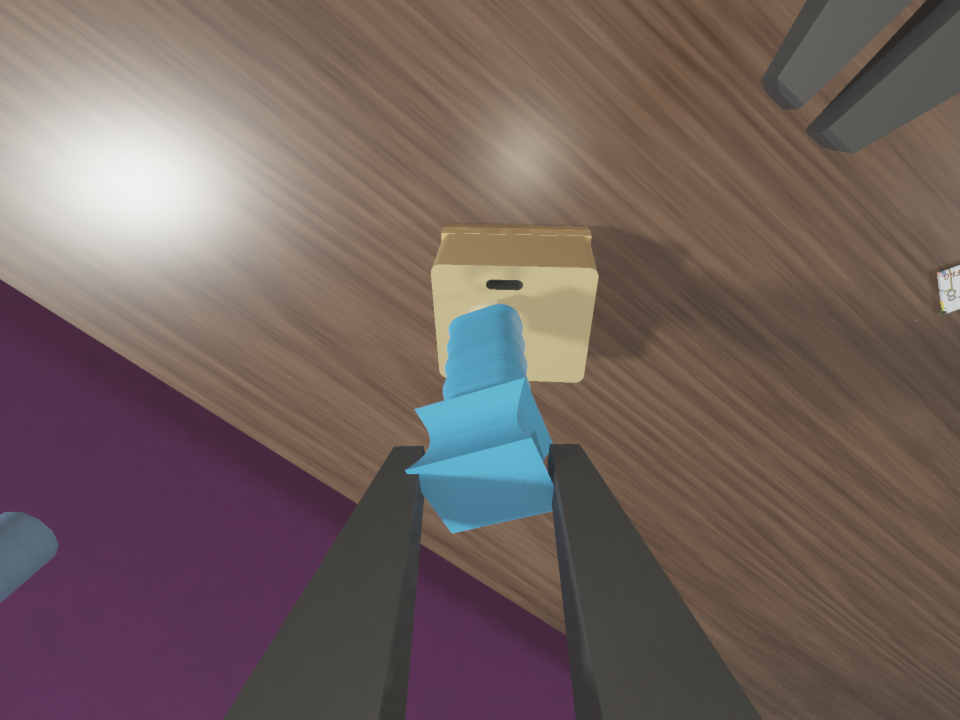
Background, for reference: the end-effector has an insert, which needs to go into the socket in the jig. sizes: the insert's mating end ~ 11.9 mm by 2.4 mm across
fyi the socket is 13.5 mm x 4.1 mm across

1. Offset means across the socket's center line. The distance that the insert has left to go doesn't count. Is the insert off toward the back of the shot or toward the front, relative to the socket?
Toward the back

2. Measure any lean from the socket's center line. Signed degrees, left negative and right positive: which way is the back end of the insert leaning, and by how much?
+5°

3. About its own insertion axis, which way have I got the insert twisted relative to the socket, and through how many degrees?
Counterclockwise, through 20 degrees.

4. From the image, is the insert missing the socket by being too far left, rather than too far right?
Yes

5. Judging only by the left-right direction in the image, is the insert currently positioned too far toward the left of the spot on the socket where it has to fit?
Yes

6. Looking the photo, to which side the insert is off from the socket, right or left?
Left

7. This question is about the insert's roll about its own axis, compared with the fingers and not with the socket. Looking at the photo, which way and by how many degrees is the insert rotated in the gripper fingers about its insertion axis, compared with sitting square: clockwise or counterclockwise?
counterclockwise, 20°
